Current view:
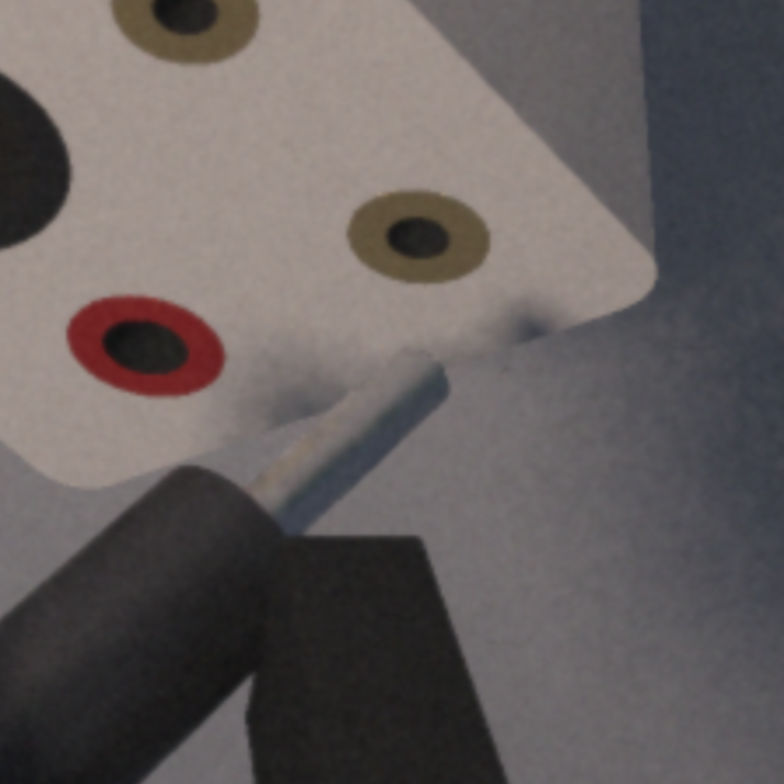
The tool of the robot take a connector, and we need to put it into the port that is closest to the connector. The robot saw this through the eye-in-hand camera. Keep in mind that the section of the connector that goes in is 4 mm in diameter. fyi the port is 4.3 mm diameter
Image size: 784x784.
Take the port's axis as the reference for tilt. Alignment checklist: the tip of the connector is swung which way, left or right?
right

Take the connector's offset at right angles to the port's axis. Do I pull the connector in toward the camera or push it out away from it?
Push it out away from the camera, 5.6 mm.

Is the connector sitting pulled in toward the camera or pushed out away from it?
Pulled in toward the camera, 5.6 mm.

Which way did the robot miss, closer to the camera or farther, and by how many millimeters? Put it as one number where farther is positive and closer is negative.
-5.6 mm

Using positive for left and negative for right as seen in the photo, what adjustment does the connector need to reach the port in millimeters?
+1.0 mm

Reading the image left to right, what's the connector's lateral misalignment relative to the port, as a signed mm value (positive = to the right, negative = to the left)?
+1.0 mm

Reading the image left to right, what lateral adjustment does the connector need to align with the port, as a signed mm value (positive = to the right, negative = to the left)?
-1.0 mm

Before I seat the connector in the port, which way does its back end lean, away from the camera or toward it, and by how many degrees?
Toward the camera, by 6 degrees.

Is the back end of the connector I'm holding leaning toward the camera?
Yes.
